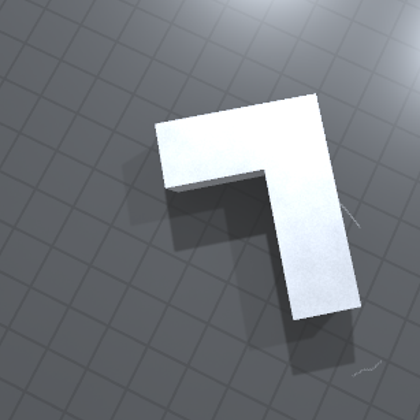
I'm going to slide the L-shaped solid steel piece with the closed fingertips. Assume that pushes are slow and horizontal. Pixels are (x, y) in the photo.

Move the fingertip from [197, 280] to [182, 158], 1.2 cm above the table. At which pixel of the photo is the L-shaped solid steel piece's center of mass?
[274, 187]

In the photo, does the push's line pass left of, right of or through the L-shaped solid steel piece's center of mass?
Left of it

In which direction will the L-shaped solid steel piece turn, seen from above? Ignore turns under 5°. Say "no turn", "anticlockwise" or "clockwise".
clockwise
